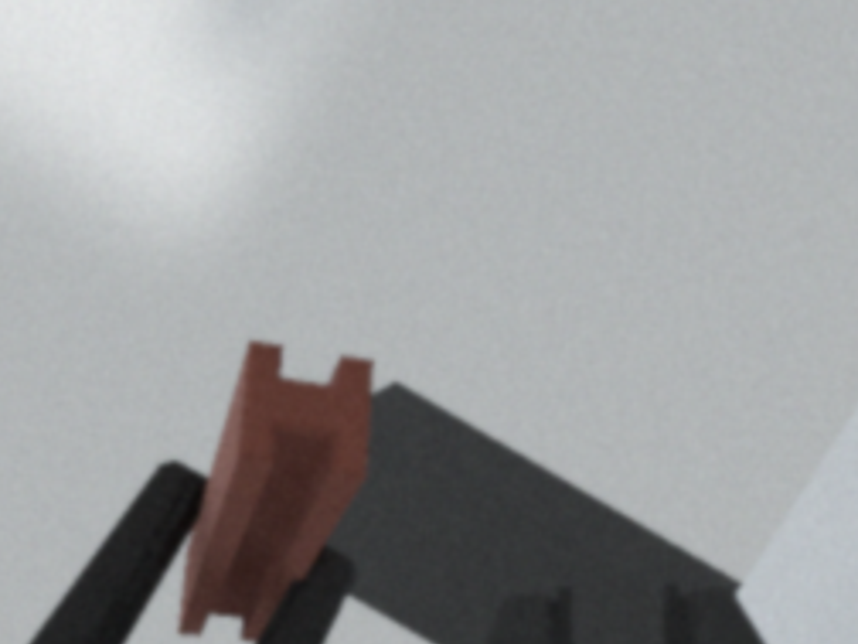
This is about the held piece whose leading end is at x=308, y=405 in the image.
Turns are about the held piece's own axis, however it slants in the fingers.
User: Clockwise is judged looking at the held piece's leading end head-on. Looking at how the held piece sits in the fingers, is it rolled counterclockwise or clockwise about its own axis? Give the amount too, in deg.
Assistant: Counterclockwise, 26 degrees
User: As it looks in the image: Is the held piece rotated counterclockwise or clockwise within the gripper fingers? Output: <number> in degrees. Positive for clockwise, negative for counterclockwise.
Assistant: -26
